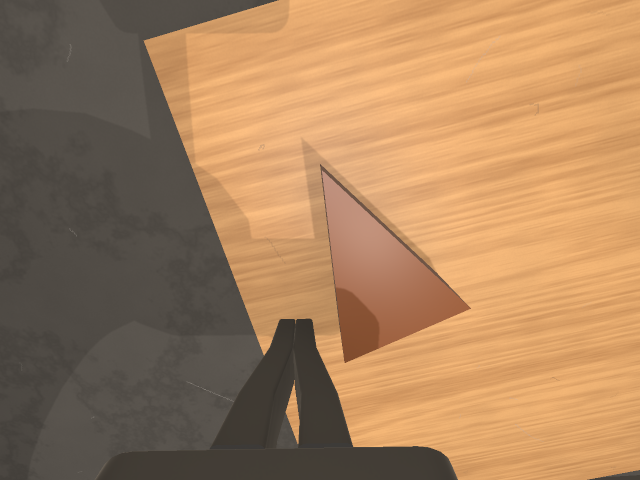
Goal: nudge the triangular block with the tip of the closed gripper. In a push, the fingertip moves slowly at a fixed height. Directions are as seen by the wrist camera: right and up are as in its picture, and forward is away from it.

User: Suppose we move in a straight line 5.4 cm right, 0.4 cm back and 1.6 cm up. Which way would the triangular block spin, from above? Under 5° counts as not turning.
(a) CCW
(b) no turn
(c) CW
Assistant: a

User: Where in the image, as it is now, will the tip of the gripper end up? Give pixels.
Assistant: (398, 310)
